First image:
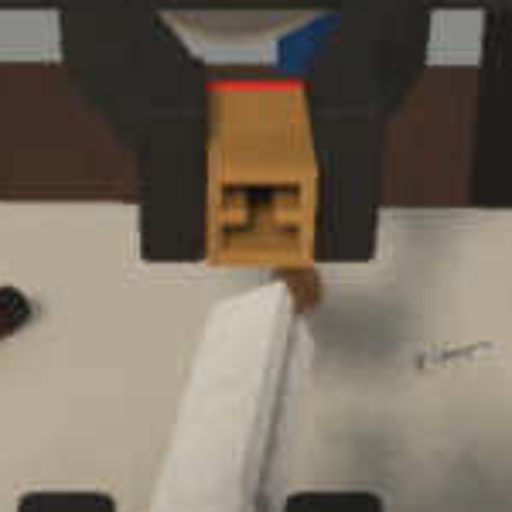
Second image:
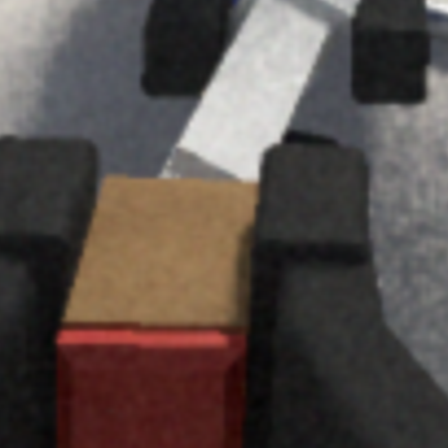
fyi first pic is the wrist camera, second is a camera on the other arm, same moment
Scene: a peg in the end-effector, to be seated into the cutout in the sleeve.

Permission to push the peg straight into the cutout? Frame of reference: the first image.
Not yet. Tilt the peg's tail end 9° to the right and 4° away from the viewer, pivoting on its tip. Roll it 26° clockwise, as seen from its tail end. Move the peg 1 mm to the right and 4 mm toward the viewer. Then guide it straight in.

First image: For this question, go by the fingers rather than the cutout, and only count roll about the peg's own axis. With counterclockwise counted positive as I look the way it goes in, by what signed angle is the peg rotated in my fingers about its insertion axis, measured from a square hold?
26°

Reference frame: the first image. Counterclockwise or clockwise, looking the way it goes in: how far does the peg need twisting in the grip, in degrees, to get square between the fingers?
clockwise, 26 degrees

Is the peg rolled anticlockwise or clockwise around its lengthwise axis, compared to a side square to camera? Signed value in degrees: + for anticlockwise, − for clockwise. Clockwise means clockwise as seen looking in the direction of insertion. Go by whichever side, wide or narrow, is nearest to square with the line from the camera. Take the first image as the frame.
36
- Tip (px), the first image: x=264, y=322
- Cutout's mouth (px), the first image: x=260, y=219
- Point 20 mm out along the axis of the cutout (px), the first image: x=267, y=297
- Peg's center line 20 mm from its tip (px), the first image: x=243, y=410
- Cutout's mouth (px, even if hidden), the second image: x=181, y=249
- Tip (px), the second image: x=197, y=202
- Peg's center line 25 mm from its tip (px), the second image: x=248, y=100
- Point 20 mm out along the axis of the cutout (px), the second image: x=197, y=161
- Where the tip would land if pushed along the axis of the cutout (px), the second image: x=183, y=290
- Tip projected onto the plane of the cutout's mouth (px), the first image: x=258, y=246

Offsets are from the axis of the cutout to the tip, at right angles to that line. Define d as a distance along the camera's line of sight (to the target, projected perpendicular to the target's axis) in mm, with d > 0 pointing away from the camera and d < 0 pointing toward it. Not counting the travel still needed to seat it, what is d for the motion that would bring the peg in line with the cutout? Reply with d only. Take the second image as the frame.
-4
